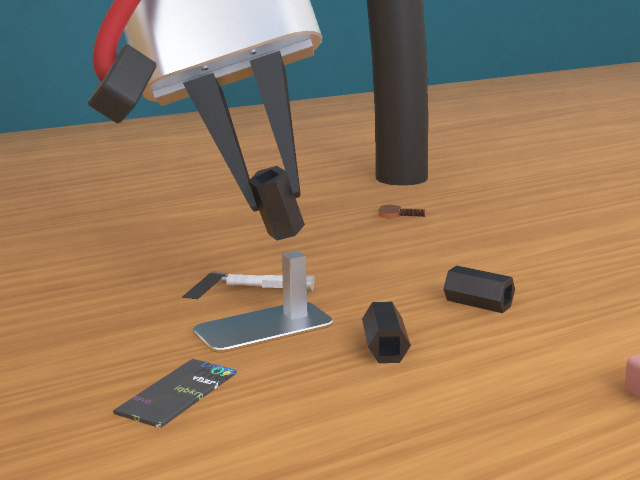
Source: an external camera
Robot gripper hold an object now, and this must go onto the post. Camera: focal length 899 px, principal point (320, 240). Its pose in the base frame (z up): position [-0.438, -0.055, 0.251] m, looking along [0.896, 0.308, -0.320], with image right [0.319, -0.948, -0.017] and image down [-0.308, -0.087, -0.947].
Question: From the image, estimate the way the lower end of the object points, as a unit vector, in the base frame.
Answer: [0.30, -0.18, -0.94]
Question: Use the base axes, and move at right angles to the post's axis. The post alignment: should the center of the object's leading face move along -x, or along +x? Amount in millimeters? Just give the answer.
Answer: -x, 13.5 mm
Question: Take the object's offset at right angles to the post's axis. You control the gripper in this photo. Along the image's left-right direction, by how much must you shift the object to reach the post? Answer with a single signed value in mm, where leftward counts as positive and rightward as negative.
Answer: -4.4 mm
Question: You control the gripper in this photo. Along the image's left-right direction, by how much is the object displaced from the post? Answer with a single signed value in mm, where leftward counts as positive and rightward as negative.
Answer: +4.4 mm
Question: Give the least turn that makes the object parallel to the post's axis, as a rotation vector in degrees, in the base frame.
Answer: [10, 18, 0]
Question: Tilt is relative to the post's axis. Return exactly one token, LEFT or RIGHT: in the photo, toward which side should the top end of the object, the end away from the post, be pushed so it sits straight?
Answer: RIGHT
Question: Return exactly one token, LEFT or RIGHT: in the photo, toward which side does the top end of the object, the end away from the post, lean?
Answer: LEFT
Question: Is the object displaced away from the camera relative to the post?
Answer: Yes
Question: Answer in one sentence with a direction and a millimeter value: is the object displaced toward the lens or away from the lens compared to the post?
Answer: It is displaced 16.2 mm away from the lens.
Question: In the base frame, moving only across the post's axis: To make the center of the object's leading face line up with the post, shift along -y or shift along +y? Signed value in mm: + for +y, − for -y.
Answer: -9.9
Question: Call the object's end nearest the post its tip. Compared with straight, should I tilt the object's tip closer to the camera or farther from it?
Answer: Closer to the camera.
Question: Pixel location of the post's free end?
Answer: (293, 254)
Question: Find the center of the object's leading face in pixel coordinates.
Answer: (286, 229)
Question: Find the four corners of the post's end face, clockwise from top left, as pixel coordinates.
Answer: (281, 253), (297, 250), (306, 255), (289, 259)
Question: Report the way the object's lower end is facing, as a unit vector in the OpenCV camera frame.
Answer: [0.28, 0.81, 0.52]
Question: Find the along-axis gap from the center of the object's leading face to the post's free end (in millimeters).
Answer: 12.6 mm
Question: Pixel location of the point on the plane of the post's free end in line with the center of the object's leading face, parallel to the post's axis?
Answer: (287, 247)
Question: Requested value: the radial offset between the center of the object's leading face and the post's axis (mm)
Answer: 16.8 mm
